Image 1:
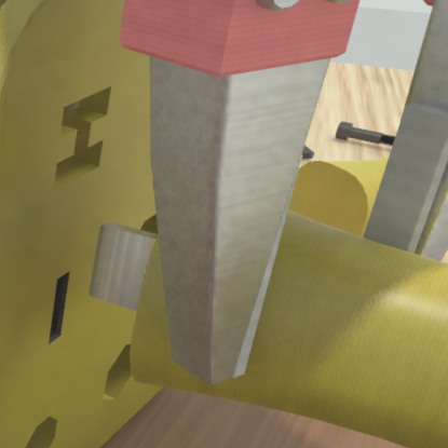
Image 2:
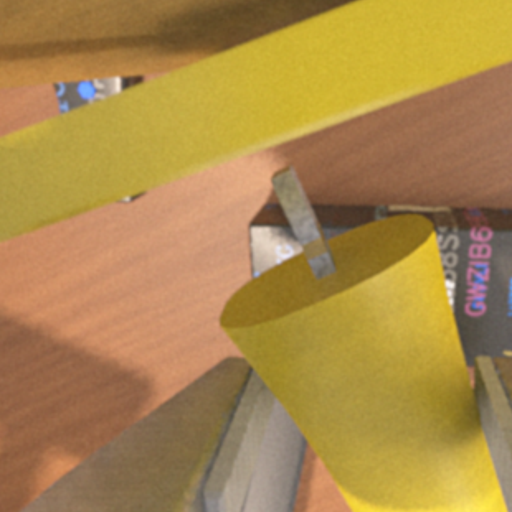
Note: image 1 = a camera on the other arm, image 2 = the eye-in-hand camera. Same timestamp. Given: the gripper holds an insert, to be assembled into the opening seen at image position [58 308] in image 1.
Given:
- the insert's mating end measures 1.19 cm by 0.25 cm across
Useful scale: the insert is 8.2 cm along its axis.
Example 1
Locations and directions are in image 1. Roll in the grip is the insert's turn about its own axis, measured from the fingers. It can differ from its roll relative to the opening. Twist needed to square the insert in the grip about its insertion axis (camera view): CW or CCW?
CCW
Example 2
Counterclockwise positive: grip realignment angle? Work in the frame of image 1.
+7.0°
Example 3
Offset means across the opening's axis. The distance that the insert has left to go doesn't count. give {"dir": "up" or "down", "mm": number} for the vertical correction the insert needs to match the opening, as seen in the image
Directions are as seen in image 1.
{"dir": "down", "mm": 9.9}
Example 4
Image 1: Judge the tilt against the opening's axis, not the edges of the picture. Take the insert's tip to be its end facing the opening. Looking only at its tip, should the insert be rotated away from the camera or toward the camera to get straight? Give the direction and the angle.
Away from the camera, 1.7°
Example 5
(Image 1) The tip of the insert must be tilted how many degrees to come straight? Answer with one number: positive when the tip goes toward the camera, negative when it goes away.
-1.7°
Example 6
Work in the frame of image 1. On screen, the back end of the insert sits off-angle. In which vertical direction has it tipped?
Up
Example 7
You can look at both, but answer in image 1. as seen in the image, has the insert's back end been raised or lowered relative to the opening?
it's been raised.
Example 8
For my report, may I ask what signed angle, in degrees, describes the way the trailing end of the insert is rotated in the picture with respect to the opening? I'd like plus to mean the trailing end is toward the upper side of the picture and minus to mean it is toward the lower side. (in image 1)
+4.6°
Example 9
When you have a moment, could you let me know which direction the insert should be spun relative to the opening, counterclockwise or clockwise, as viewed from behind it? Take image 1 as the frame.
Counterclockwise
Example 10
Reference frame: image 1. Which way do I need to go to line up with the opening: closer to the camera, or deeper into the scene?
Deeper into the scene.
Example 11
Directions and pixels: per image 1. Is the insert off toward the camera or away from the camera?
toward the camera
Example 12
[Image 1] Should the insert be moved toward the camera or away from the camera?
away from the camera
